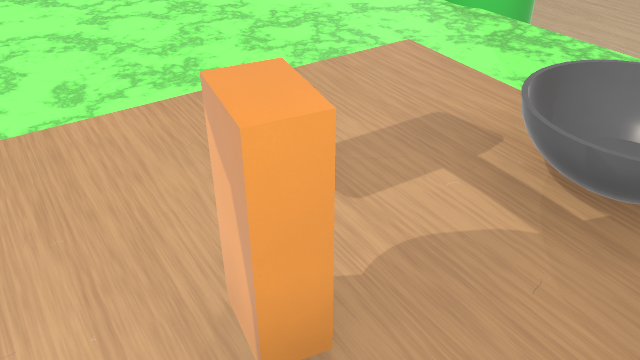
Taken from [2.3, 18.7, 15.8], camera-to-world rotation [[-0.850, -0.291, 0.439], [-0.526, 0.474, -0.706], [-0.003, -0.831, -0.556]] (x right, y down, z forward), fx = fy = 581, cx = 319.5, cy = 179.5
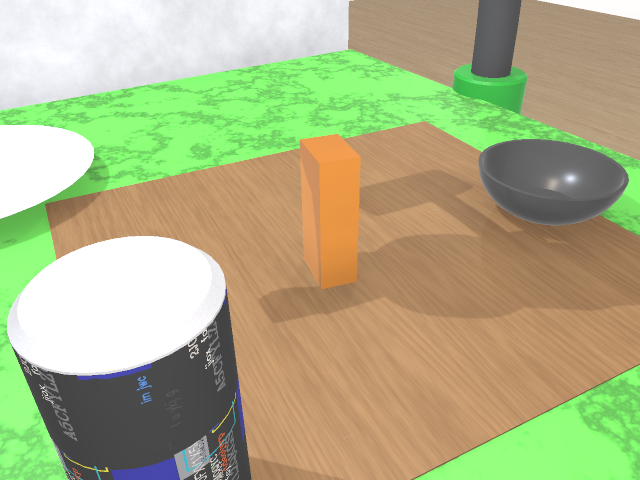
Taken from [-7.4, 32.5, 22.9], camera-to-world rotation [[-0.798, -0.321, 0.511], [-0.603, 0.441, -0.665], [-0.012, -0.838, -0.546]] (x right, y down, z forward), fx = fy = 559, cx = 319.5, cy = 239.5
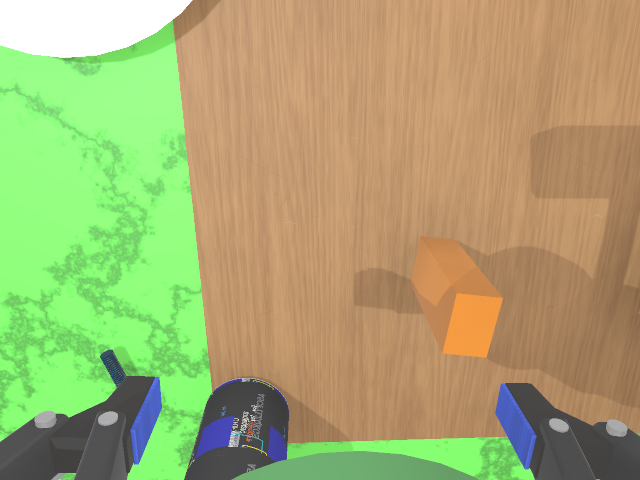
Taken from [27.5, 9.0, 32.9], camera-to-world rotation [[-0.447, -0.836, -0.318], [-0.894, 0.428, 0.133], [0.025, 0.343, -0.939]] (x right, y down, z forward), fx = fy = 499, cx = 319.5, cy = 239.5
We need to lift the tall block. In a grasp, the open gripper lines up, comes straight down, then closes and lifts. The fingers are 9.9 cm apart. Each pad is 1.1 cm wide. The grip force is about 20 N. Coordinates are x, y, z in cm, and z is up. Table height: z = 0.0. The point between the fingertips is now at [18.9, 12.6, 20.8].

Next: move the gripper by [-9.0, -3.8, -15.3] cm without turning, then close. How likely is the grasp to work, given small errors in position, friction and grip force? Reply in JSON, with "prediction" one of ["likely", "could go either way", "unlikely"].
{"prediction": "likely"}

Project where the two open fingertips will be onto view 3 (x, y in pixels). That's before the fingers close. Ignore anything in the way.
[358, 320] and [513, 323]

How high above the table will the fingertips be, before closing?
5.4 cm
